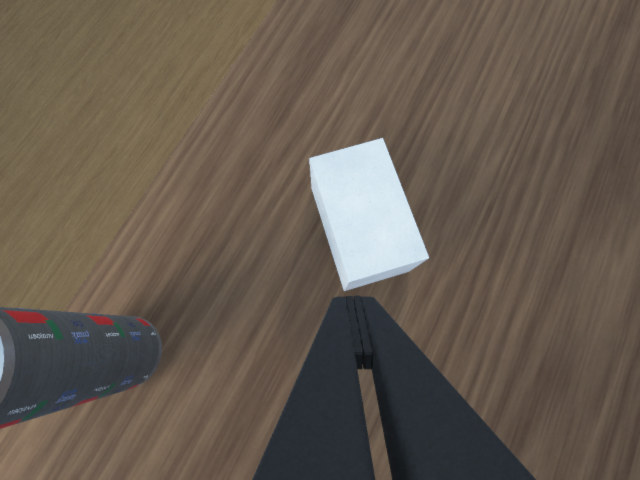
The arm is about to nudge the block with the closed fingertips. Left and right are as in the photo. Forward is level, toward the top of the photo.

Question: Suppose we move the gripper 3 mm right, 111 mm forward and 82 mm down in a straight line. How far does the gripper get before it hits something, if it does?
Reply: All the way
